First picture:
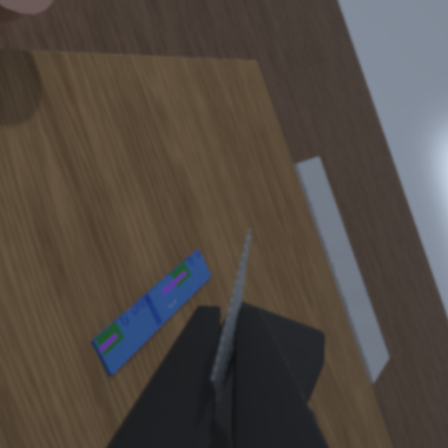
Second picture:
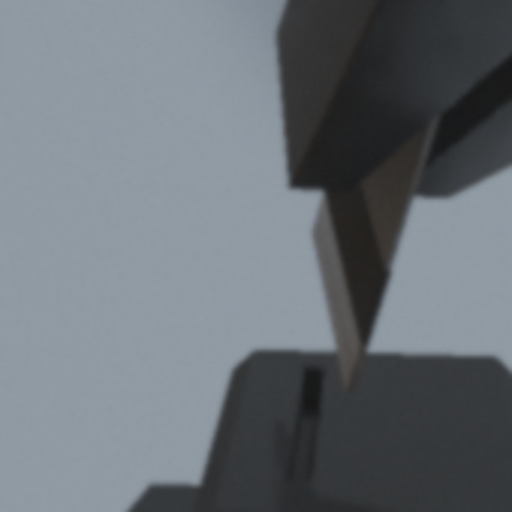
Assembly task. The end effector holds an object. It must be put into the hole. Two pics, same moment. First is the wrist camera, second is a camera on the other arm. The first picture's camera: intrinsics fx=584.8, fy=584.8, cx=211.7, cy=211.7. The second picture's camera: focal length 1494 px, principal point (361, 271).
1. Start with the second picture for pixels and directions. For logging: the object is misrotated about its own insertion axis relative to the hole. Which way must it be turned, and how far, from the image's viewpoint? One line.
clockwise 11 degrees
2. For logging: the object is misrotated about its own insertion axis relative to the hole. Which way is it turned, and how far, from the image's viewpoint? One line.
counterclockwise 11 degrees
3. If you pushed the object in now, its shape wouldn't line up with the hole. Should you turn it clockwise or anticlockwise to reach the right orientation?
Turn it clockwise.
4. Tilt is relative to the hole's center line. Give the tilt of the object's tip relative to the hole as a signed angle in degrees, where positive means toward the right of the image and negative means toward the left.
-13°
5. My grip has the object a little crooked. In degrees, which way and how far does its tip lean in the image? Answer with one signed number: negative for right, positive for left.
13°
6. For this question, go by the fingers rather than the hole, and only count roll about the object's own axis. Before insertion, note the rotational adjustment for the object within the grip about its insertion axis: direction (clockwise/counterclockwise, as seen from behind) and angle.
Counterclockwise, 11°
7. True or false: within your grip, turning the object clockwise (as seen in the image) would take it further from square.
True
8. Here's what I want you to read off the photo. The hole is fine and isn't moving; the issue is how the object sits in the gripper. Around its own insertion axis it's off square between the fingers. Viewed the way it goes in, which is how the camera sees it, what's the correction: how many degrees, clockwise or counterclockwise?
11 degrees counterclockwise
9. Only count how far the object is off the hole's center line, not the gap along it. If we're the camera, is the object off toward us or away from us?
toward us
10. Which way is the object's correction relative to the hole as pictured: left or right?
Left
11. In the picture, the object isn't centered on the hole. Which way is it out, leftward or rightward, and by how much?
Rightward, 2 mm
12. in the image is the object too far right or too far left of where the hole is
too far right
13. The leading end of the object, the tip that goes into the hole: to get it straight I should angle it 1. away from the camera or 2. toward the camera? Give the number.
2
